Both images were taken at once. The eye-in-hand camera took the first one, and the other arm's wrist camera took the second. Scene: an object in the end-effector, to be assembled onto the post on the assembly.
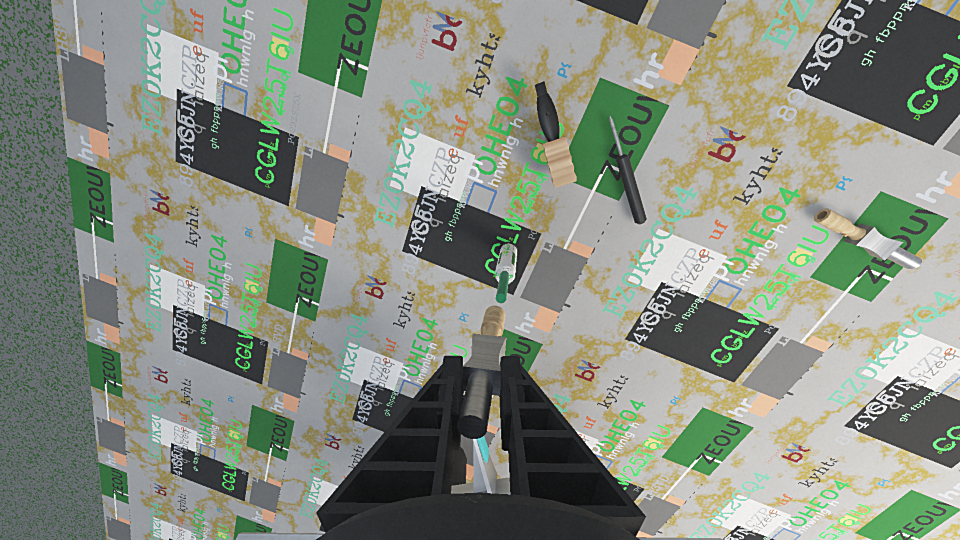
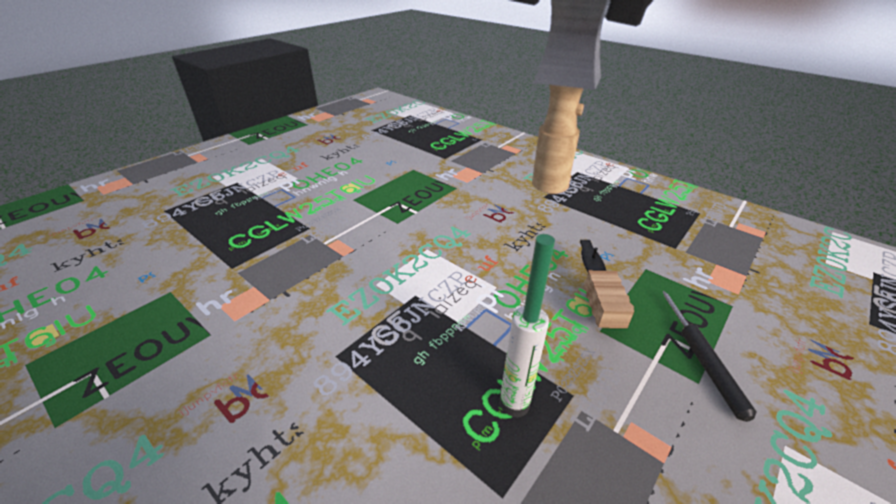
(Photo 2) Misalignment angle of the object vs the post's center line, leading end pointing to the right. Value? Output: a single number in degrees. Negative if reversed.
1
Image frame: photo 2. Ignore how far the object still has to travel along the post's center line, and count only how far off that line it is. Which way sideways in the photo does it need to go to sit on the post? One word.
right
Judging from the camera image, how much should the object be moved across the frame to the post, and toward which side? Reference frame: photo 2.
2 mm toward the right
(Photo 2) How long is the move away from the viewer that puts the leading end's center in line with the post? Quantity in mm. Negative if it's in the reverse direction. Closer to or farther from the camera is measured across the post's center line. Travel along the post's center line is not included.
0
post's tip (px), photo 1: (500, 298)
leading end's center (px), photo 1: (495, 314)
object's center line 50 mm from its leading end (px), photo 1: (482, 375)
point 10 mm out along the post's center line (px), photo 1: (499, 306)
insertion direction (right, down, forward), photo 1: [0.13, -0.35, 0.93]
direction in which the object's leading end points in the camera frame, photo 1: [0.14, -0.35, 0.93]
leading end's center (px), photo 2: (550, 184)
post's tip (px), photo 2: (545, 239)
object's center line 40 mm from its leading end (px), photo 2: (574, 35)
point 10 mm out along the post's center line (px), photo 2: (550, 213)
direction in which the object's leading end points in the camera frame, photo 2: [0.00, 0.79, 0.62]
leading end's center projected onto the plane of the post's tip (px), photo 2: (540, 238)
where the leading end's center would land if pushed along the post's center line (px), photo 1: (498, 298)
